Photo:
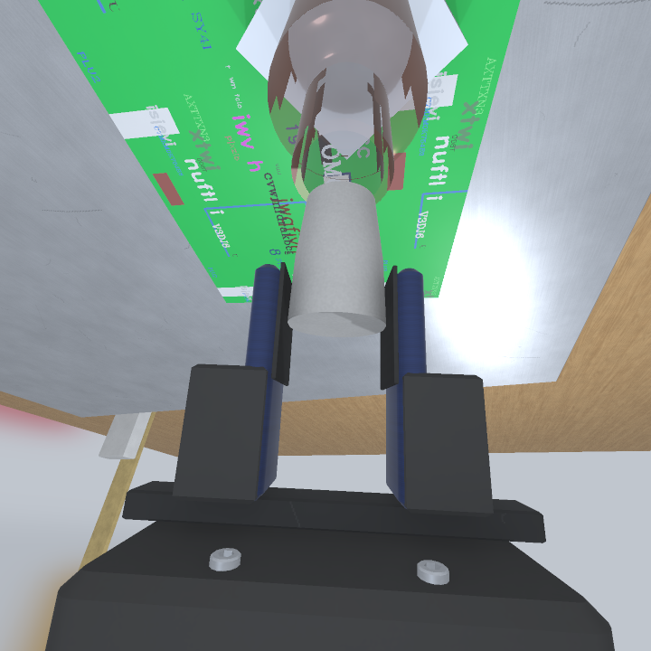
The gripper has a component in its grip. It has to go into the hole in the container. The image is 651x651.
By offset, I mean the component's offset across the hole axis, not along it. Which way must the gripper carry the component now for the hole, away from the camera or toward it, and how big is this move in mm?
Toward the camera, 2.7 mm.
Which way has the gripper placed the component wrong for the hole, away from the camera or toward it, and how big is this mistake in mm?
Away from the camera, 2.7 mm.
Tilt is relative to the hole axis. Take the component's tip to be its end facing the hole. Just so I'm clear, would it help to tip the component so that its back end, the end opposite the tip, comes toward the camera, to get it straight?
Yes
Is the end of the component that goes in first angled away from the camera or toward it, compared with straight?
toward
